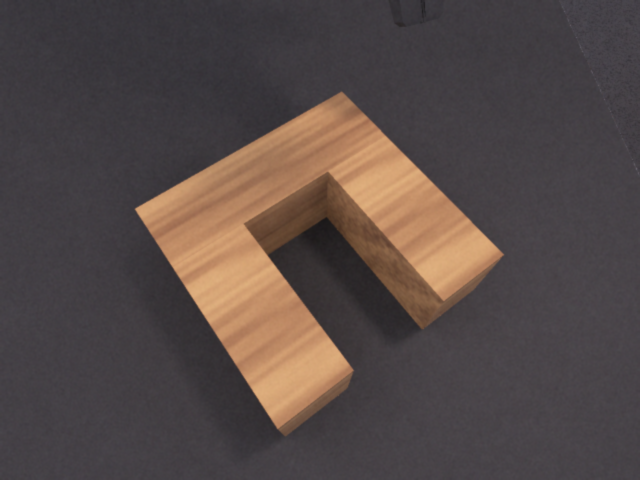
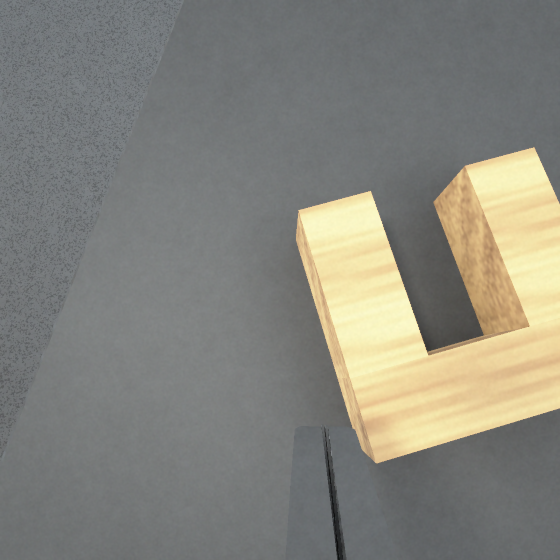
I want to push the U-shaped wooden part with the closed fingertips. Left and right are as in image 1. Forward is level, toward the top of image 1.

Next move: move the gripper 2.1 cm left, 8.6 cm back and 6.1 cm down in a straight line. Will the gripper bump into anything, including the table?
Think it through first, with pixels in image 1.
Path of the gripper's tip: (419, 22) to (350, 331)
Height above the table: 7.1 cm to 1.0 cm
After 6.3 cm, a finger hits the U-shaped wooden part at (372, 207).
Answer: Yes
